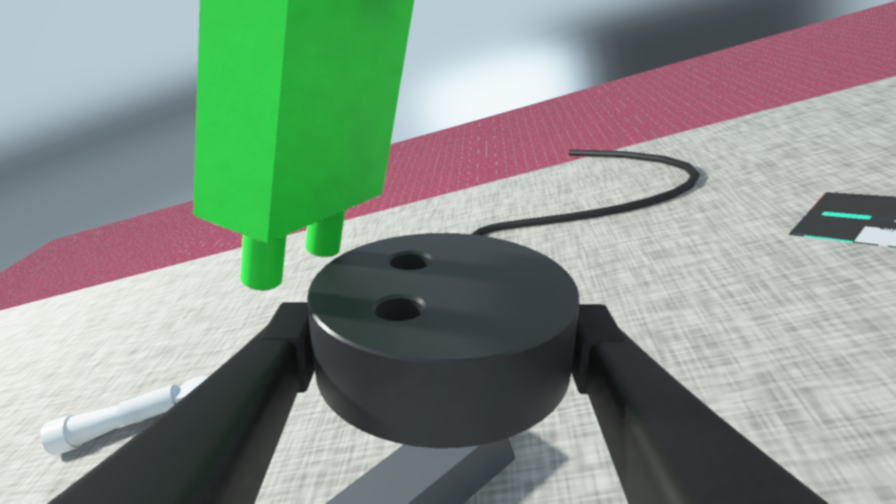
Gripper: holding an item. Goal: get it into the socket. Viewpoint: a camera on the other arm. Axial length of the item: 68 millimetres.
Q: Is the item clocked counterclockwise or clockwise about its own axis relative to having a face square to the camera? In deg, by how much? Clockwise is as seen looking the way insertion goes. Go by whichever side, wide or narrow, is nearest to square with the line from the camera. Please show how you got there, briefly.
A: Across its tip, its midline runs from [279, 260] to [309, 271]
Square to the camera, that would run from [275, 264] to [312, 267]
So it's rolled about 33° clockwise
So: clockwise, 33°

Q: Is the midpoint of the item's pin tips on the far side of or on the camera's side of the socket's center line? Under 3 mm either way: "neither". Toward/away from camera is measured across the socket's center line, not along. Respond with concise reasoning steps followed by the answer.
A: Tip at [294, 265], socket at [405, 281]
Gap along the axis ≈ 1.5 mm
Pushed straight in, it lands at [294, 273]
Its miss has a component of 16.7 px away from the camera
Scale that way ≈ 2.45 px/mm
Offset = 16.7 / 2.45 = 6.8 mm
So: far side

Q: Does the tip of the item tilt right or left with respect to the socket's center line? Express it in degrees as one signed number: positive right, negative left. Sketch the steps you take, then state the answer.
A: Tip at [294, 265]
30 mm back along its center line: [311, 101]
If it were straight, that would be at [274, 98]
The difference has a component of 37.0 px right
At about 6.36 px/mm, that's 37.0 / 6.36 = 5.8 mm
Its tail end leans asin(5.8 / 30) = 11° that way, so its tip points left
So: -11

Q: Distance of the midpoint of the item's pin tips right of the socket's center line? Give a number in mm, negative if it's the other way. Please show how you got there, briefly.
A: Tip at [294, 265], socket at [405, 281]
Gap along the axis ≈ 1.5 mm
Pushed straight in, it lands at [294, 273]
Its miss has a component of 109.2 px left
Scale that way ≈ 5.58 px/mm
Offset = 109.2 / 5.58 = 19.6 mm
So: -19.6

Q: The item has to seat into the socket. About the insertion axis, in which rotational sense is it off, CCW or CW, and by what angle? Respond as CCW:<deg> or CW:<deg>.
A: CW:20

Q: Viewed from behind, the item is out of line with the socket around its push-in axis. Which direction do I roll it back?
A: Counterclockwise
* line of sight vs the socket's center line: 63°
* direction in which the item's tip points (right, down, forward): [-0.20, 0.90, 0.38]
